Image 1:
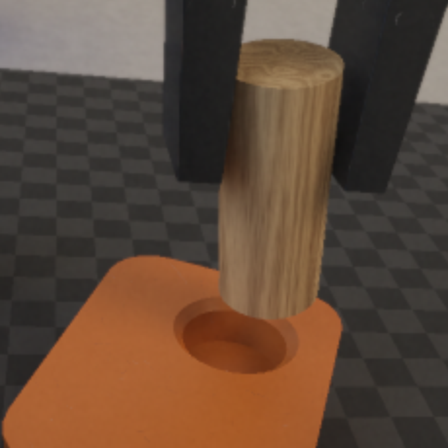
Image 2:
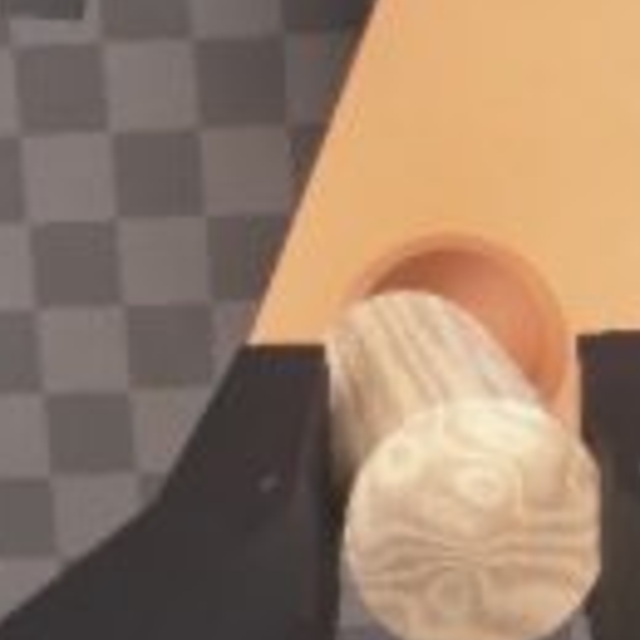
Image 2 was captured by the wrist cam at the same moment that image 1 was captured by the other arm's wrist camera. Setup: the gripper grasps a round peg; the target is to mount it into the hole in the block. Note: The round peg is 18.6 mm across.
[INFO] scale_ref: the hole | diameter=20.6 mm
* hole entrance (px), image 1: [236, 332]
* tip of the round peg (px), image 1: [268, 287]
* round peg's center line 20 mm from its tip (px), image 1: [273, 194]
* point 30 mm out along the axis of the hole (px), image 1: [263, 193]
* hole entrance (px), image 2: [449, 350]
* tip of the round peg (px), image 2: [404, 386]
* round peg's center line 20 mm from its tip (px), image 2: [432, 440]
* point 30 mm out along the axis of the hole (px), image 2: [452, 448]
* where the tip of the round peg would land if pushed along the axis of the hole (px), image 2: [406, 355]
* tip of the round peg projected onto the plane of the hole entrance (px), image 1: [258, 332]
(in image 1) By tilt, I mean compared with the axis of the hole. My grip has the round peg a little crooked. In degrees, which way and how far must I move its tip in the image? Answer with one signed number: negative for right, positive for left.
7°
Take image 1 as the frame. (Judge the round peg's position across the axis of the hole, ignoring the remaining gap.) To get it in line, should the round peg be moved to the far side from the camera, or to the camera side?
To the camera side, 2 mm.
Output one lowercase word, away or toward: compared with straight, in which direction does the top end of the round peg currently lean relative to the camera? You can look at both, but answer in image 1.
toward
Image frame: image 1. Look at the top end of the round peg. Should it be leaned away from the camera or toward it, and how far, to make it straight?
Away from the camera, 6 degrees
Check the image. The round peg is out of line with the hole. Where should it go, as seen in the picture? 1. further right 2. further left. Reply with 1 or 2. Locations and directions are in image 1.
2
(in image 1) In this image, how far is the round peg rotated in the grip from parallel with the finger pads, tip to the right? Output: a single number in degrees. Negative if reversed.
8
